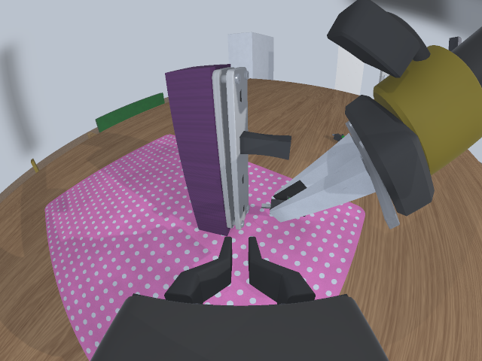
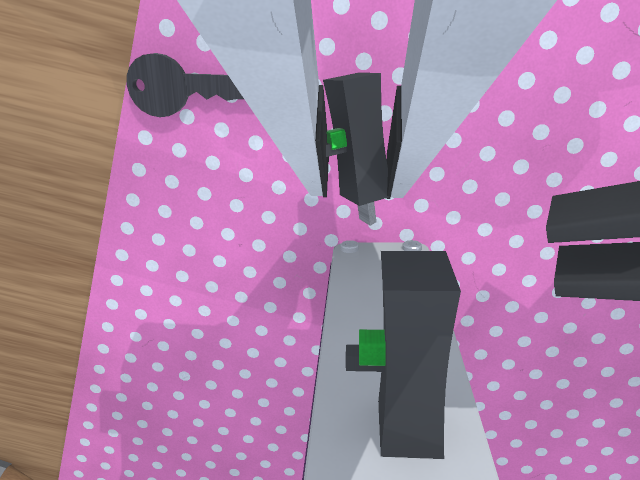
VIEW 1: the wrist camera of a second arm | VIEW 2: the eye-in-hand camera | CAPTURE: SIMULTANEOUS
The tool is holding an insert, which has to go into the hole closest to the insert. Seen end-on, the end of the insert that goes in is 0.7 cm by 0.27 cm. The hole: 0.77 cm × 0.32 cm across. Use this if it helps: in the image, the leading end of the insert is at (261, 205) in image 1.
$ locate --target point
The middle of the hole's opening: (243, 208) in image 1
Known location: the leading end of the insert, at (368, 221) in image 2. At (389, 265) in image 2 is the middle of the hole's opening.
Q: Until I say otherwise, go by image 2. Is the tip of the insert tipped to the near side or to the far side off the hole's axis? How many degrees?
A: 0 degrees
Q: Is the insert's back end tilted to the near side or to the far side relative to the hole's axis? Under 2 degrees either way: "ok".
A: ok
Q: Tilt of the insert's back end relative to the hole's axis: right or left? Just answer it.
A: left
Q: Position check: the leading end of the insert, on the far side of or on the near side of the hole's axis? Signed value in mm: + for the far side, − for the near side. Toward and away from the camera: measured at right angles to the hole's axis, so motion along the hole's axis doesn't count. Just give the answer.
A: -0.9
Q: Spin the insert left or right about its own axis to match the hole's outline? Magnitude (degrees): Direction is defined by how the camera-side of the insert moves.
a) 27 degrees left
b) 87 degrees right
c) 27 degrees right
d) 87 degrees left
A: a
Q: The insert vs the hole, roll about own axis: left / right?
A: right
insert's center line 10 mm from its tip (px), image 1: (272, 206)
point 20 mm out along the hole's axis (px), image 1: (266, 212)
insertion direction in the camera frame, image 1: [-0.96, -0.14, 0.23]
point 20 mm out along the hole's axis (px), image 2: (391, 203)
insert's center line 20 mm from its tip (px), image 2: (360, 154)
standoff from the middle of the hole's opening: 14.7 mm
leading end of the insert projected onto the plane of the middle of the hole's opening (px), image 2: (368, 266)
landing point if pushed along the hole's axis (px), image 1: (245, 203)
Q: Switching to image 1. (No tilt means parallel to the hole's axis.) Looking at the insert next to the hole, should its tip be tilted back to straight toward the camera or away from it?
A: Its tip should be tilted back away from the camera.
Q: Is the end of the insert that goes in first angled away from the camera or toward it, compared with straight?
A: toward
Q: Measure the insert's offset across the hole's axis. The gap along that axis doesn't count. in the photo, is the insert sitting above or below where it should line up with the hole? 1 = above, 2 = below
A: 1
